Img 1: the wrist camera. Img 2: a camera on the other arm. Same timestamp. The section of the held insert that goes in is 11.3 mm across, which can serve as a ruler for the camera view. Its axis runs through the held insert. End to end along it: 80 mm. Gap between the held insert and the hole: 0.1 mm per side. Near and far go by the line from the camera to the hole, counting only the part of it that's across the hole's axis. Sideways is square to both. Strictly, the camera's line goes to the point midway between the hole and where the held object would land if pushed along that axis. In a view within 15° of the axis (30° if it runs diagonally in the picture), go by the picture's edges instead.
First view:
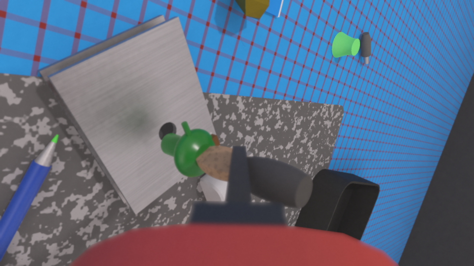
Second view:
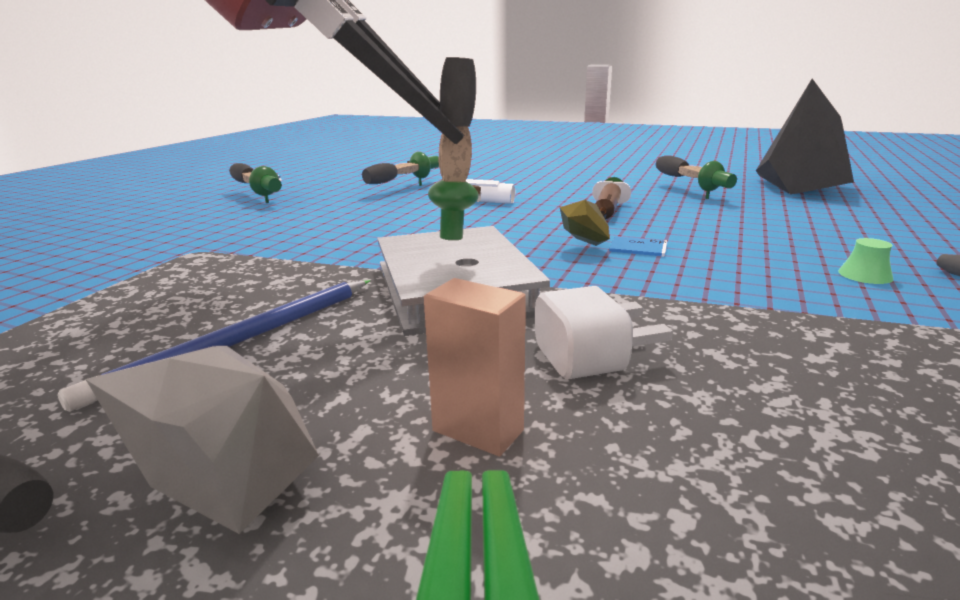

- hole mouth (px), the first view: [167, 132]
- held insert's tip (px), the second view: [451, 237]
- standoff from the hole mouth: 12.6 mm
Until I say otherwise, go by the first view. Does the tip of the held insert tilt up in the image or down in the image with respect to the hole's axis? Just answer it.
down
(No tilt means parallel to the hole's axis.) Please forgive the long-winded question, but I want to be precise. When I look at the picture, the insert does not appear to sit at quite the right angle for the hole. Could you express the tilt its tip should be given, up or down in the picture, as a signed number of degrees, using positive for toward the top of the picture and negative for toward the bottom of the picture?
+7°
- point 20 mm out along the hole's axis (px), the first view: [188, 143]
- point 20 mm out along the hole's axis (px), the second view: [465, 222]
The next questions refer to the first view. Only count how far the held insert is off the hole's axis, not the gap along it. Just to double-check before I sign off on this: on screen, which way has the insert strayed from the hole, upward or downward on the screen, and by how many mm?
Downward, 5.0 mm
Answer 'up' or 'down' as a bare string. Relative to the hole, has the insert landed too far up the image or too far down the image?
down
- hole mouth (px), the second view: [467, 262]
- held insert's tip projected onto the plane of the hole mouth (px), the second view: [452, 262]
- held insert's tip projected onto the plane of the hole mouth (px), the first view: [156, 136]
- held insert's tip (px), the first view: [169, 143]
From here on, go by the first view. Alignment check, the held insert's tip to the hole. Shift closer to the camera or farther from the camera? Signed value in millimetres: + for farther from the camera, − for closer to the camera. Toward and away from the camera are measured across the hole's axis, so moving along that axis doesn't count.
5.2
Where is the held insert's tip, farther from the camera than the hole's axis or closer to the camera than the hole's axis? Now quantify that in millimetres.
closer, 5.2 mm
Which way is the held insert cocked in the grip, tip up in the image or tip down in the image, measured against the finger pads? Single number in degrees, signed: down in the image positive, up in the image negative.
7
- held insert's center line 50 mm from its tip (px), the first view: [241, 169]
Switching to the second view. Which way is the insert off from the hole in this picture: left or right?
left
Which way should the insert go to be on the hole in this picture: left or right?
right
